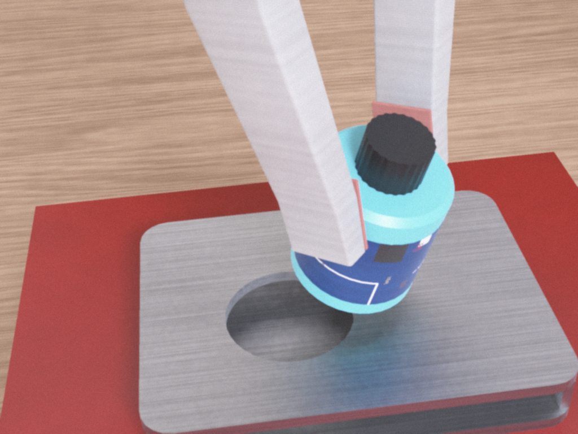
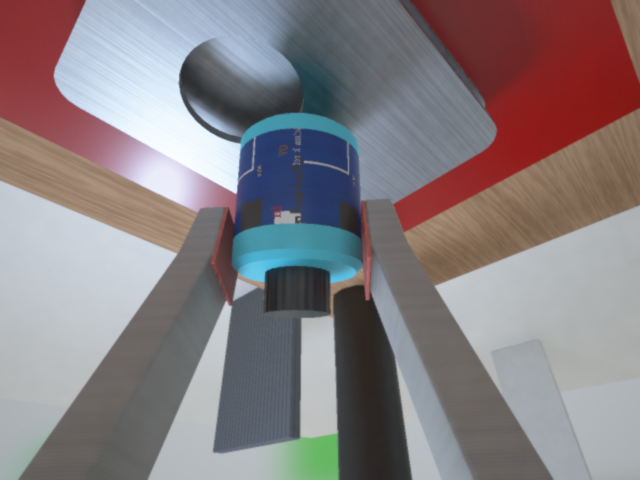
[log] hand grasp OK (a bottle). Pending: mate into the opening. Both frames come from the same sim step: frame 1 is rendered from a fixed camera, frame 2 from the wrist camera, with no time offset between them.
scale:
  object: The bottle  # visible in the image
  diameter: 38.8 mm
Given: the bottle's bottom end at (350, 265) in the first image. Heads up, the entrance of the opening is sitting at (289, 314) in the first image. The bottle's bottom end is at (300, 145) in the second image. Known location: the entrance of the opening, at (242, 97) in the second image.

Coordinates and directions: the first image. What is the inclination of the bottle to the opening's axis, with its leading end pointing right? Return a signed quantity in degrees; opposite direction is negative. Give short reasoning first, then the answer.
Leading end at (350, 265)
50 mm back along its center line: (395, 153)
If it were straight, that would be at (351, 127)
The difference has a component of 41.5 px right
At about 3.68 px/mm, that's 41.5 / 3.68 = 11.3 mm
Its back end leans asin(11.3 / 50) = 13° that way, so its leading end points left
Final answer: -13
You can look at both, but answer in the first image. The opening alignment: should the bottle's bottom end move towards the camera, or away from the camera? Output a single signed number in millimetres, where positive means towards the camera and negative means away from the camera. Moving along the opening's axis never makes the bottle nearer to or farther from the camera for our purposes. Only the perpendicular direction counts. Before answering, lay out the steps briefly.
The first image: leading end at (350, 265), opening at (289, 314)
The second image: leading end at (300, 145), opening at (242, 97)
Let g be the gap along the axis, d the offset away from the first image's camera, and s the offset to the right in the first image
s ≈ 19.4 mm
In the first image it looks 14.1 mm out along the axis: 0.72 g + 0.69 d - 0.03 s = 14.1
In the second image it looks 10.4 mm out along the axis: 0.58 g - 0.67 d + 0.47 s = 10.4
Solving: g = 12.1 mm, d = 8.6 mm
Final answer: 8.6
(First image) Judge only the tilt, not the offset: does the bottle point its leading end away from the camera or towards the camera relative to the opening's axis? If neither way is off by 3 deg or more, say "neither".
away
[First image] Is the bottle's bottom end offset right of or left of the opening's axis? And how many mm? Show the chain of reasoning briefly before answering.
Leading end at (350, 265), opening at (289, 314)
Gap along the axis ≈ 12.2 mm
Pushed straight in, it lands at (350, 294)
Its miss has a component of 61.4 px right
Scale that way ≈ 3.17 px/mm
Offset = 61.4 / 3.17 = 19.4 mm
Final answer: 19.4 mm right
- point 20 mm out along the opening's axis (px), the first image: (286, 265)
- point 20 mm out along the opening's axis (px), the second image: (236, 137)
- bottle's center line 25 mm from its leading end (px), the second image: (298, 214)
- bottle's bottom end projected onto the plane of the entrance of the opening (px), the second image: (300, 122)
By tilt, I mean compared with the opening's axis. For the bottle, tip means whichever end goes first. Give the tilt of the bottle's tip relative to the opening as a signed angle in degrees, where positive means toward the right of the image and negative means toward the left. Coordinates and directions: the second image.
-2°
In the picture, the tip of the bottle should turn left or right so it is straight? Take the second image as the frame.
right
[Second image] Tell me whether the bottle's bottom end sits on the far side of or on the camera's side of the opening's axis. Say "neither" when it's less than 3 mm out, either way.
far side
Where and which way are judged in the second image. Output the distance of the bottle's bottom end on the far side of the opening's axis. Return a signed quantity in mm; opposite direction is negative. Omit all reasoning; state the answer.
6.7
